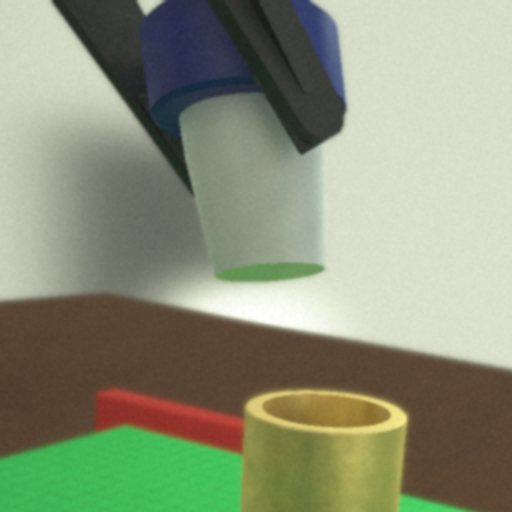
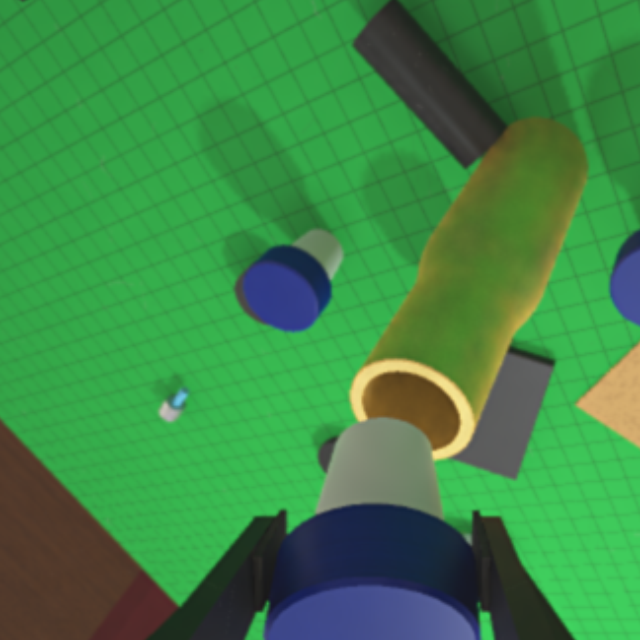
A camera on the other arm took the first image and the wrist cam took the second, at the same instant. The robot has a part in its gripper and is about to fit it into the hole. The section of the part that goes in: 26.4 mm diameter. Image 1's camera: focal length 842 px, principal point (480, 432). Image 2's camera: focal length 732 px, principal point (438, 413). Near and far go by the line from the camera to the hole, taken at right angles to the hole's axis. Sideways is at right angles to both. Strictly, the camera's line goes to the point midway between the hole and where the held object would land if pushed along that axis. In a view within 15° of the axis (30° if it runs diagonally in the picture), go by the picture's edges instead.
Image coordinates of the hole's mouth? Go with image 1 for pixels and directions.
(327, 409)

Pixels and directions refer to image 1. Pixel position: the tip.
(271, 273)

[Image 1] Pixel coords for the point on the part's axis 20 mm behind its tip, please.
(258, 170)

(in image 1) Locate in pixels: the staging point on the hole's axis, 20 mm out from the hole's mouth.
(334, 315)

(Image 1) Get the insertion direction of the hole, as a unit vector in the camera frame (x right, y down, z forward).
[-0.11, 0.96, 0.26]

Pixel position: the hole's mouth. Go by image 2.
(410, 412)

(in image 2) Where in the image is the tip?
(383, 453)

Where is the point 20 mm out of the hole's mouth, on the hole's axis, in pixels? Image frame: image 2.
(382, 466)

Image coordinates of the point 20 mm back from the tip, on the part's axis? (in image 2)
(379, 525)

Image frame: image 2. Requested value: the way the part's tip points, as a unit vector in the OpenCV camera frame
[-0.02, -0.66, 0.75]

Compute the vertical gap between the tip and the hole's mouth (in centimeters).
2.77

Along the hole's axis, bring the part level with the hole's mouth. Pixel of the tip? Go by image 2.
(424, 377)

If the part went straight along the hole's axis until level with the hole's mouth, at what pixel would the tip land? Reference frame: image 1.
(264, 409)

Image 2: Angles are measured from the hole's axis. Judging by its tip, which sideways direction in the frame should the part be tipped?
Right

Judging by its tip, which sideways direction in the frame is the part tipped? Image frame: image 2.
Left

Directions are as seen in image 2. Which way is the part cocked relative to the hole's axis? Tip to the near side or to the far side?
Far side

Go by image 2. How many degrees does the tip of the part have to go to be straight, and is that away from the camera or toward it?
8°, toward the camera

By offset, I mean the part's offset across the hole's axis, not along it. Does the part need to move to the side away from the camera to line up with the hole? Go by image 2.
Yes

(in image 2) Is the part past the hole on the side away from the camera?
No

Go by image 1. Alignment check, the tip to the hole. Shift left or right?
Right

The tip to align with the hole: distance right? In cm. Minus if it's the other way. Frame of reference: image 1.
1.27
